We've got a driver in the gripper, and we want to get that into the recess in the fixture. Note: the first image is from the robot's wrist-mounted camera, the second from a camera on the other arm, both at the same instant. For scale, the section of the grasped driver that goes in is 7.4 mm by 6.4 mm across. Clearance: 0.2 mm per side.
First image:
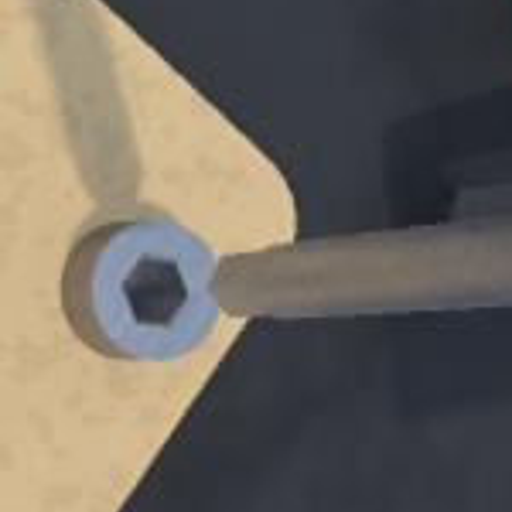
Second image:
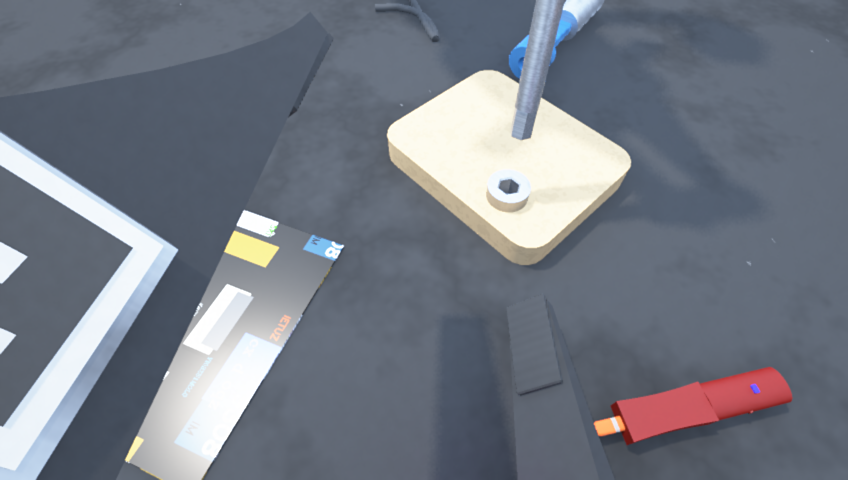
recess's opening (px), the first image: (159, 290)
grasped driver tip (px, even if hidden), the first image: (242, 285)
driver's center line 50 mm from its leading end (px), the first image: (481, 263)
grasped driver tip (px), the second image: (520, 135)
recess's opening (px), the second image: (509, 185)
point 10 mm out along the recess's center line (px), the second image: (513, 166)
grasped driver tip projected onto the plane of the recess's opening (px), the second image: (510, 176)
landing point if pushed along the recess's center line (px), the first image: (123, 287)

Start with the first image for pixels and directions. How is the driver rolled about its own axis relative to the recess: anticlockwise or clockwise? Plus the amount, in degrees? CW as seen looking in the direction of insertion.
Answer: anticlockwise, 13°

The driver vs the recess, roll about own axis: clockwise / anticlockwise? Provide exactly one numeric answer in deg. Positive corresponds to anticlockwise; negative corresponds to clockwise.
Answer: 13

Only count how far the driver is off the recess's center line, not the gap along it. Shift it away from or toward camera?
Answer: Away

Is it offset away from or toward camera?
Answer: Toward

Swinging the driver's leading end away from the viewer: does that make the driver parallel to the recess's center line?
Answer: no

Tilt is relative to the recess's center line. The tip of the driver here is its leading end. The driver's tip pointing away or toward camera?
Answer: away

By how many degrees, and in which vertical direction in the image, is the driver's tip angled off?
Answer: 2° down

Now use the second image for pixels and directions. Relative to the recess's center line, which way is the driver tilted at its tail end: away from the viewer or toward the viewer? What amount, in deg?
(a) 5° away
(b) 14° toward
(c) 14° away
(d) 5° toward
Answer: c

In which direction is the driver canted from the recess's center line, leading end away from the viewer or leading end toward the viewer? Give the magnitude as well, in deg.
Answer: toward, 14°
